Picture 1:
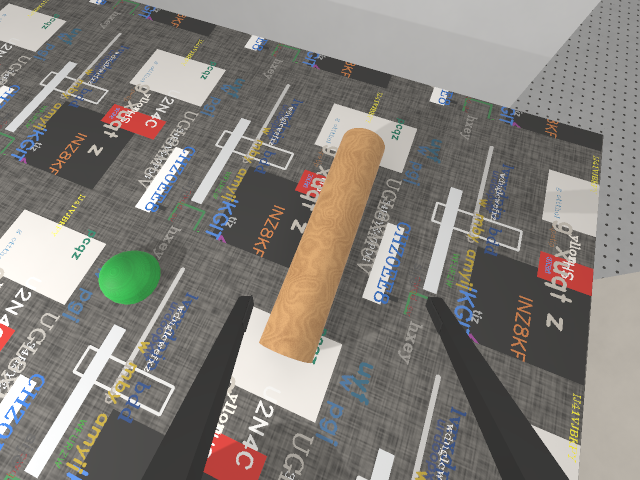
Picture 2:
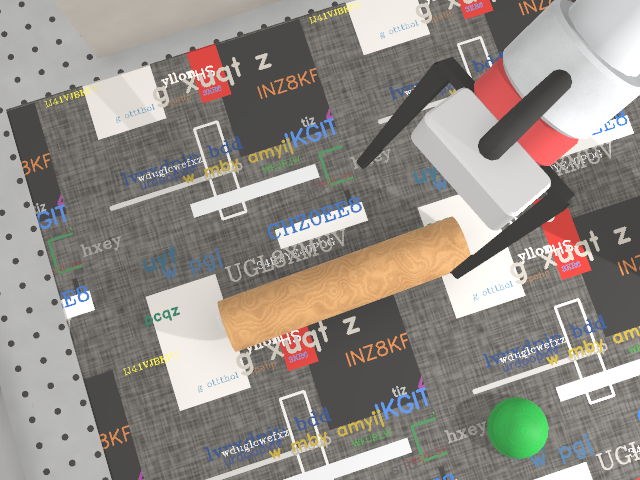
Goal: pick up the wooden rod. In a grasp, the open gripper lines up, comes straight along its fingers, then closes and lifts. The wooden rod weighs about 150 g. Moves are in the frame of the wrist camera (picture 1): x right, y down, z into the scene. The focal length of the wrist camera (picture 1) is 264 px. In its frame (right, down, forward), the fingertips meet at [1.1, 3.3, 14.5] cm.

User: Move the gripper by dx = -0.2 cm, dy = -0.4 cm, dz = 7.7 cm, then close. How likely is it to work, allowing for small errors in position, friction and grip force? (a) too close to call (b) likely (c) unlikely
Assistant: b
